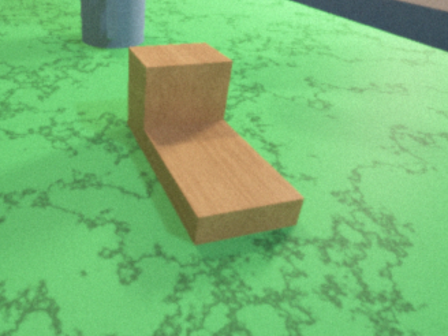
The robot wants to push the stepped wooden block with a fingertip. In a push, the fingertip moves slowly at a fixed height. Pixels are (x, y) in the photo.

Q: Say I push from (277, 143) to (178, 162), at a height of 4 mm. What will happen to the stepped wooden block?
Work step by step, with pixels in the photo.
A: In the photo, it goes mostly left.
The center of mass is at (187, 121). Projected to the push's height, it's at (185, 144).
The push's line passes below the center of mass.
Pushing left, below the center of mass, turns it clockwise.
Answer: It slides, and turns clockwise by about 30° (seen from above).
